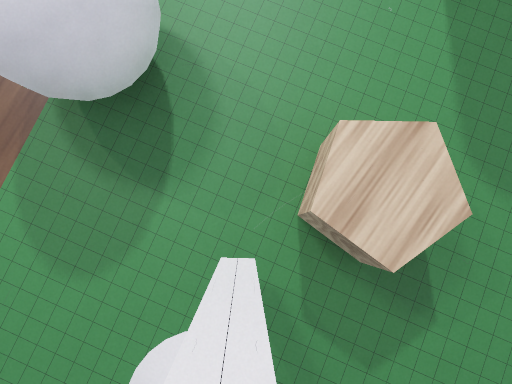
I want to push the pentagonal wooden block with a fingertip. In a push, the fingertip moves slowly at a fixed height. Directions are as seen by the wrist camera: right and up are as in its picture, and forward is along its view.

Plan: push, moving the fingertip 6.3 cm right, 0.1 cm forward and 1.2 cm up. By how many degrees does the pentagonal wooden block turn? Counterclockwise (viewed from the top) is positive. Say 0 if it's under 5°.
37
